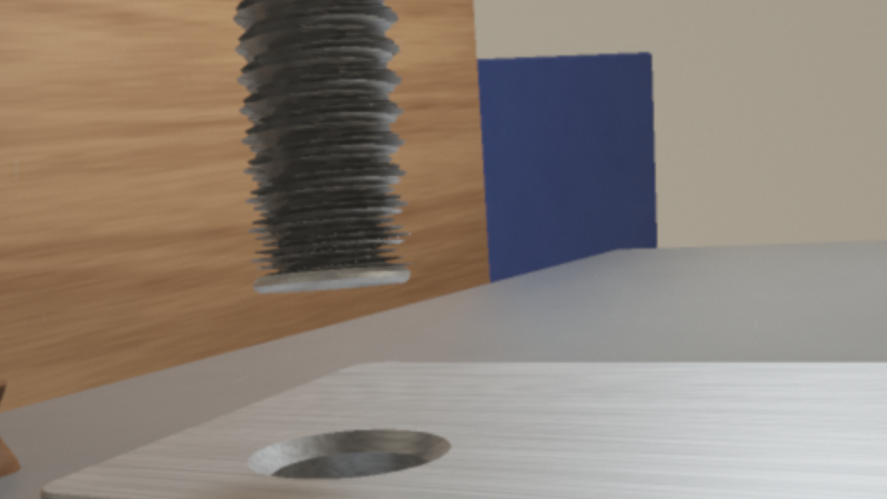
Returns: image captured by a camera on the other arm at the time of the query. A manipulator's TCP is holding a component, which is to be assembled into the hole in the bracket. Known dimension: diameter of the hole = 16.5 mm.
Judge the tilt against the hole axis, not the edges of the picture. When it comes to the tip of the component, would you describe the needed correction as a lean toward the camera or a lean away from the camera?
Away

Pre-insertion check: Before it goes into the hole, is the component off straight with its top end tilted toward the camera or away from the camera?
Its top end is tilted 7.4° away from the camera.

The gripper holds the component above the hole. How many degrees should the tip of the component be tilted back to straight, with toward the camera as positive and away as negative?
-7.4°
